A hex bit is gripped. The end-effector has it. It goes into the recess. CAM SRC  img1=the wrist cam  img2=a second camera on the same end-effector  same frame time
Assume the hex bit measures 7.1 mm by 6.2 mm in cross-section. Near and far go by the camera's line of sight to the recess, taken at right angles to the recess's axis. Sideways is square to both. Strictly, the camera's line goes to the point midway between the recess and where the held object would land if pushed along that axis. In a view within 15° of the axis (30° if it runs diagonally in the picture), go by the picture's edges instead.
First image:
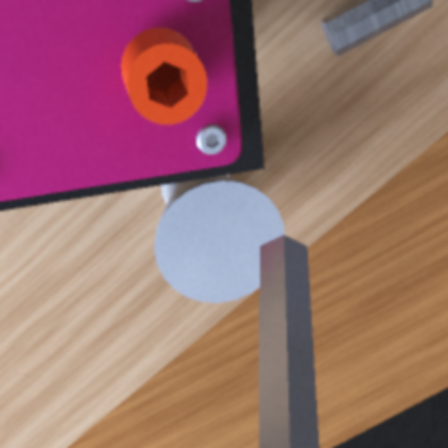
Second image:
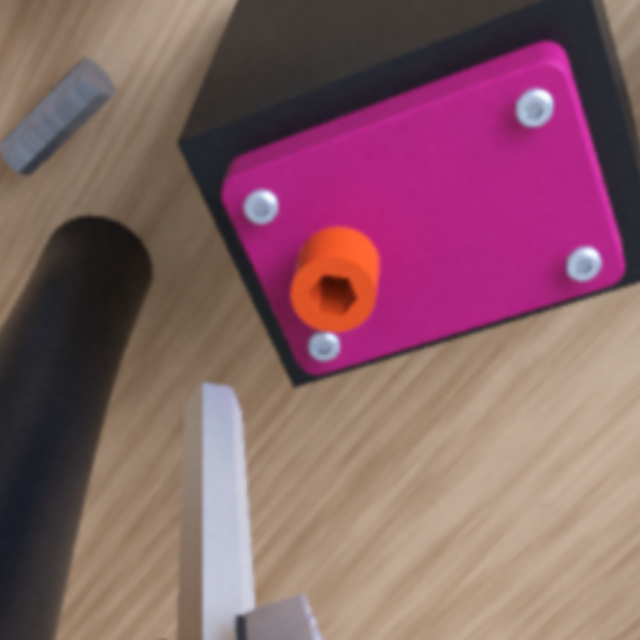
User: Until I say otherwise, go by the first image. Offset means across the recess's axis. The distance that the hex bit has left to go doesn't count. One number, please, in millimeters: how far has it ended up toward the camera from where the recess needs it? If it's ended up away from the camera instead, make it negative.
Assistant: -12.6 mm
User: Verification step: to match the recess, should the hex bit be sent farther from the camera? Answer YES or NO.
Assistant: NO
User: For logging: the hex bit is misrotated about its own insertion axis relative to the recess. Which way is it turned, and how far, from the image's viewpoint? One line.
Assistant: clockwise 3 degrees
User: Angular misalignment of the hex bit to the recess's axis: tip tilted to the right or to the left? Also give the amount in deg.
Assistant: right, 15°
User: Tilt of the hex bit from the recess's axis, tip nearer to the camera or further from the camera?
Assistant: nearer
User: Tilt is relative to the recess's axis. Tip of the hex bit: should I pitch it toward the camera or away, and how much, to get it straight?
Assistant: Away, 2°
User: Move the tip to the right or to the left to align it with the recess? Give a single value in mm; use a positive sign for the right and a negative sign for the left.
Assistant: -4.0
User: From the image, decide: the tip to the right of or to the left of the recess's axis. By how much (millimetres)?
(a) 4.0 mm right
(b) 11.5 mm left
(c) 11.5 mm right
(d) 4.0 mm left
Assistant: a
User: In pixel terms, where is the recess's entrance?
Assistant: (167, 85)
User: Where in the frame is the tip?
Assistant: (283, 255)
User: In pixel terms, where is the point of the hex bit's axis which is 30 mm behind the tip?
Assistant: (287, 418)
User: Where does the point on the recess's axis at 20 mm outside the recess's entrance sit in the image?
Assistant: (187, 129)
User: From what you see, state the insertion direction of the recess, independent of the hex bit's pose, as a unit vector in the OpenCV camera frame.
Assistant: [-0.22, -0.58, 0.78]
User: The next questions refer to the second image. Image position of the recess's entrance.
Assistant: (333, 295)
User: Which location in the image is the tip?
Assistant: (212, 407)
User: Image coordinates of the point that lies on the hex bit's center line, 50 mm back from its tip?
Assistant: (216, 615)
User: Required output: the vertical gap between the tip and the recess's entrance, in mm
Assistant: 41.0 mm
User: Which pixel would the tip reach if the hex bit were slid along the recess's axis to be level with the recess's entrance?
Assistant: (255, 250)
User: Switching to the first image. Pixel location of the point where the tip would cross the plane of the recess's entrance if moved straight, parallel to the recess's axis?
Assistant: (224, 142)
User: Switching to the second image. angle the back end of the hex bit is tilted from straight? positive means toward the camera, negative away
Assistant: +13°
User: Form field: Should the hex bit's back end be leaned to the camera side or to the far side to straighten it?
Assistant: The back end should be leaned 13° to the far side.
